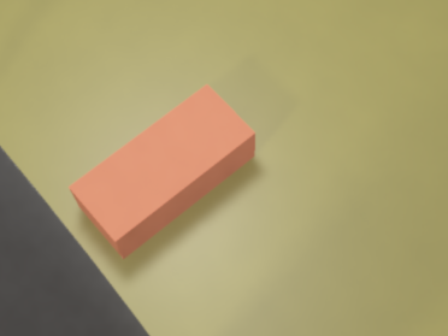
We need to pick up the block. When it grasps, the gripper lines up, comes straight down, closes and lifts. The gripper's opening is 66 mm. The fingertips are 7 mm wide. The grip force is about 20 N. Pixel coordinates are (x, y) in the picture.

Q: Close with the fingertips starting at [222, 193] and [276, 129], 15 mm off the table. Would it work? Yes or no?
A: No
